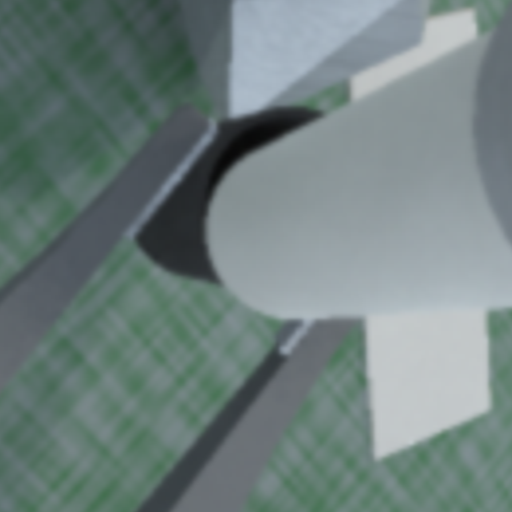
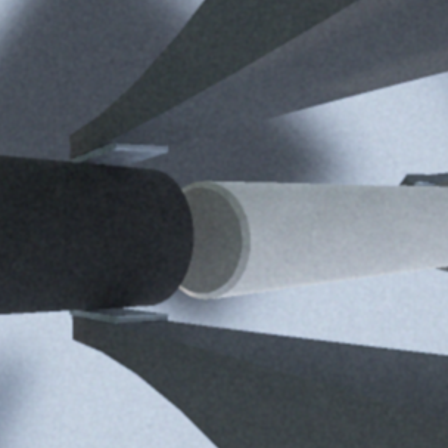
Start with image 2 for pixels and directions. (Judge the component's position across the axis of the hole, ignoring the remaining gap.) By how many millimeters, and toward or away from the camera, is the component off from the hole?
4.7 mm toward the camera.

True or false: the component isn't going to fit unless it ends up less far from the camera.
False

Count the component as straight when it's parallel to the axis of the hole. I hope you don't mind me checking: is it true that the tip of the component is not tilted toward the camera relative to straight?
No

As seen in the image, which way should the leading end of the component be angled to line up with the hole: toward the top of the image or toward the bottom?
top

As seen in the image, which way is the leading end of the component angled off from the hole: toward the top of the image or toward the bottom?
bottom
